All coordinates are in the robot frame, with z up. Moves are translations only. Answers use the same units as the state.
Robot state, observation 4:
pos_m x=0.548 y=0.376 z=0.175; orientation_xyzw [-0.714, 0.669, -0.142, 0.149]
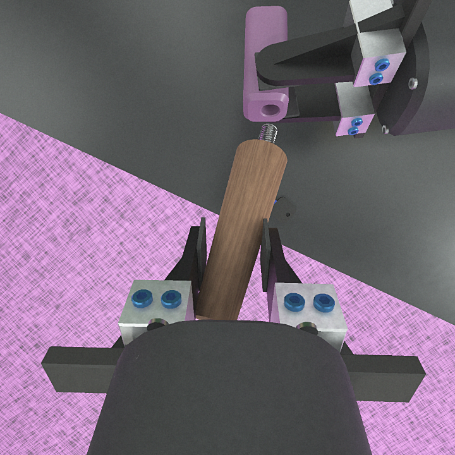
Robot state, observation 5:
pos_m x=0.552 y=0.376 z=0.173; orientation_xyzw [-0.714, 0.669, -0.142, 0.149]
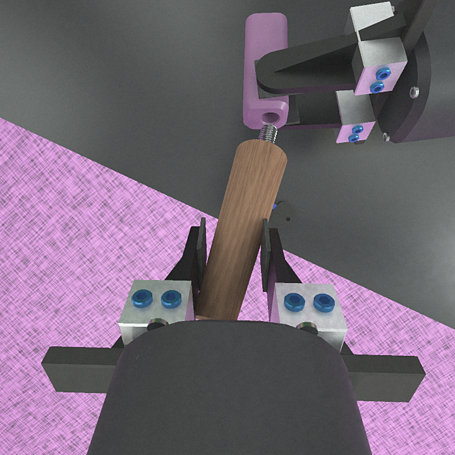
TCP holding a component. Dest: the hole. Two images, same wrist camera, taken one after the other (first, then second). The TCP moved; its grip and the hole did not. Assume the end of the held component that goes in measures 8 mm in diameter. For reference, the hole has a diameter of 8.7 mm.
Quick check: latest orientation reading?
[-0.714, 0.669, -0.142, 0.149]
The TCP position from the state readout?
x=0.552 y=0.376 z=0.173
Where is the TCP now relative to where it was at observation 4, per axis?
x=0.004 y=0.000 z=-0.002
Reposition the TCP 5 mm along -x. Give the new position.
x=0.547 y=0.376 z=0.173
